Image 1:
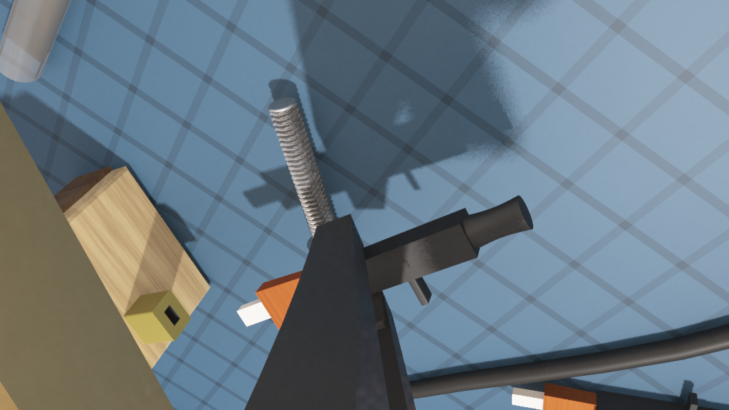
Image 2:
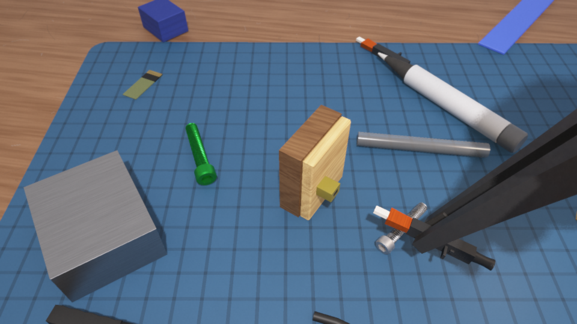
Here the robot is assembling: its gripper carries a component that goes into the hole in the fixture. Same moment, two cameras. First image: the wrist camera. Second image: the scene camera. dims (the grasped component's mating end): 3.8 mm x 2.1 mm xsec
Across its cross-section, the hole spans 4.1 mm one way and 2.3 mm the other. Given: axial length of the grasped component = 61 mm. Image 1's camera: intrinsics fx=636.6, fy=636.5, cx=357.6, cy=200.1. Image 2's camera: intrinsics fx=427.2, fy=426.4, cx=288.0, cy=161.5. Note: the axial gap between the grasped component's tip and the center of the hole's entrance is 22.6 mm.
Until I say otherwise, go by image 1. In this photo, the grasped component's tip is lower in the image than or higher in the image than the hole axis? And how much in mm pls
lower, 2 mm

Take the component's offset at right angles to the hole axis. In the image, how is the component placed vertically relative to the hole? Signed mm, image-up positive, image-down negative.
-2 mm

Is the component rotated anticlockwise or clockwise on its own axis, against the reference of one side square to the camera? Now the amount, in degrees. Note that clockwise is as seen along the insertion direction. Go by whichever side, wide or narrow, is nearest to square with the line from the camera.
anticlockwise, 22 degrees

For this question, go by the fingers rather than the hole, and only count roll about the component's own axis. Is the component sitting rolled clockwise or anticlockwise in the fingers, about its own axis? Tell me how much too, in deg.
0 degrees

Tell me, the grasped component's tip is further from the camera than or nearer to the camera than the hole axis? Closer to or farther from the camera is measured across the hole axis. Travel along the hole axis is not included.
nearer

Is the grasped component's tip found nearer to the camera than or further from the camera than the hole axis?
nearer

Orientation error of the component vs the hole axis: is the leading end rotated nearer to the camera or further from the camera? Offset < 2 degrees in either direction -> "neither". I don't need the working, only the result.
neither

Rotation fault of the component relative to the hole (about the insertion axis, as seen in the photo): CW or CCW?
CW

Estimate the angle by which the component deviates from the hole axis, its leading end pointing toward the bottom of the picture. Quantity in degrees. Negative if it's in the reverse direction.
+10

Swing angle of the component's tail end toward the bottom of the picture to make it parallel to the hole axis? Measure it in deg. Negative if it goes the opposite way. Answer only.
+10
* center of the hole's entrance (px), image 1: x=172, y=315
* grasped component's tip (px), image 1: x=243, y=316
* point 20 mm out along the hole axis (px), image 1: x=240, y=305
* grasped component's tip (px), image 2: x=374, y=209
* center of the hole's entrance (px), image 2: x=335, y=192
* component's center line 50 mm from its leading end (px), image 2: x=470, y=254
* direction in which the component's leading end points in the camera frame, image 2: [-0.89, -0.42, 0.20]
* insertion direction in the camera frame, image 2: [-0.83, -0.42, 0.36]
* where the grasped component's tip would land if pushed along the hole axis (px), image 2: x=335, y=189
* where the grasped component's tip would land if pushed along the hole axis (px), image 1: x=164, y=326

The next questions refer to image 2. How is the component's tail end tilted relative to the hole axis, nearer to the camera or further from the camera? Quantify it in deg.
further, 10 degrees

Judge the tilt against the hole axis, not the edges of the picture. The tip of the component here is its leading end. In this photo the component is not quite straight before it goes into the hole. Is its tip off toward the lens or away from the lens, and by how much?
Toward the lens, 10°
